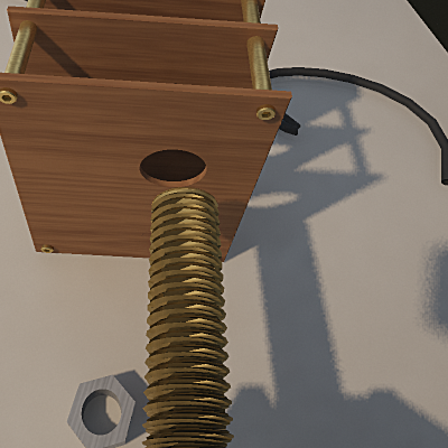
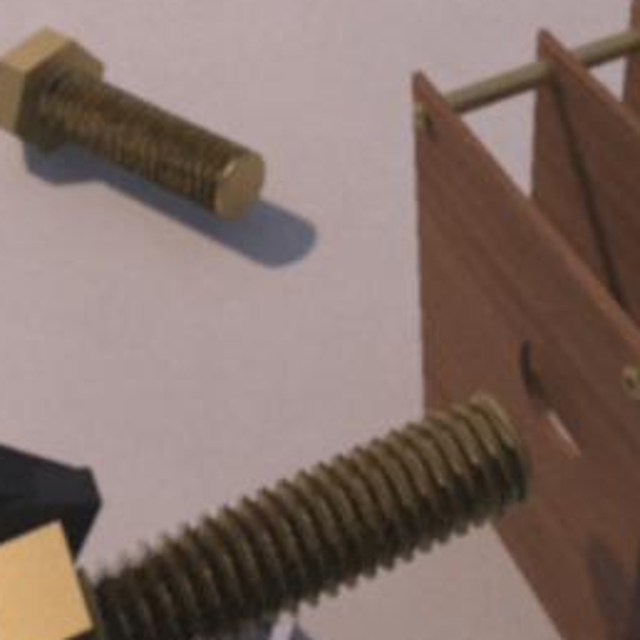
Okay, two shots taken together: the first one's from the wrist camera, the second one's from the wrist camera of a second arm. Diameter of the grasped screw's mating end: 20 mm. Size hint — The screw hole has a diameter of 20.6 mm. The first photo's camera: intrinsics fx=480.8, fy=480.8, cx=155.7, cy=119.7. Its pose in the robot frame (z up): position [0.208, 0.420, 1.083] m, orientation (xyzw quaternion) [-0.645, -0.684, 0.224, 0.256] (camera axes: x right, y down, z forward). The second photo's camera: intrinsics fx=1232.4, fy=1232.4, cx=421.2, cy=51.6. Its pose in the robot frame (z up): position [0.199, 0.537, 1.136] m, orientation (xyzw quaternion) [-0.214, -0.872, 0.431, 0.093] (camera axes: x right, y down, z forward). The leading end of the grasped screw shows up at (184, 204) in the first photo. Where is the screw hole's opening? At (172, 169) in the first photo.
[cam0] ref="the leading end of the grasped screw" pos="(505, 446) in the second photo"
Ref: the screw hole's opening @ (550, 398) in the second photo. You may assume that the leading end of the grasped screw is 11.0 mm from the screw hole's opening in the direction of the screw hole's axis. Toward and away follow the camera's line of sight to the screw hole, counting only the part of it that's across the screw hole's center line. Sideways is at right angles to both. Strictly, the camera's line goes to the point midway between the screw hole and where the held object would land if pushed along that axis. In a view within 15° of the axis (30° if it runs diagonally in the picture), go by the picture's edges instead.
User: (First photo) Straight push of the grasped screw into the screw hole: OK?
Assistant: No. Shift the grasped screw 3 mm left and 2 mm toward the camera. Then push it straight in.
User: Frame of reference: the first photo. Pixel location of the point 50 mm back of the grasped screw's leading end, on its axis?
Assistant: (187, 396)
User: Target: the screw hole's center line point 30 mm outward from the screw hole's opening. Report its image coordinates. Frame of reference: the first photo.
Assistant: (172, 263)
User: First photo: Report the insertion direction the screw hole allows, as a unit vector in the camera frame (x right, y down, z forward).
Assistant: [0.03, -0.77, 0.64]
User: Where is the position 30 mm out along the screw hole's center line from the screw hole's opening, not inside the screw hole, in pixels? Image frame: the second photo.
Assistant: (392, 472)
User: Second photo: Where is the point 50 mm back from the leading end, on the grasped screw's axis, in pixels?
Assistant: (218, 578)
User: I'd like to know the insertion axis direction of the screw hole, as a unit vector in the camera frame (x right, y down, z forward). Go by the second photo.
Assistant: [0.89, -0.30, 0.35]
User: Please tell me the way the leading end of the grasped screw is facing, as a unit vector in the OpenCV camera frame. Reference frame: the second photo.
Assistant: [0.89, -0.28, 0.37]
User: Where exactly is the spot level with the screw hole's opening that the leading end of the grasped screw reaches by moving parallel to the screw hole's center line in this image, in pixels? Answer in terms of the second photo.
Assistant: (561, 420)
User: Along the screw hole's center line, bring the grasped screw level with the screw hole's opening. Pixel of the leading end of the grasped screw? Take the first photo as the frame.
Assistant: (184, 172)
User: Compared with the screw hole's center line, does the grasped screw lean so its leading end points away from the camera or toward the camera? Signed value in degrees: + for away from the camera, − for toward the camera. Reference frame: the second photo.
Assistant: 1.3
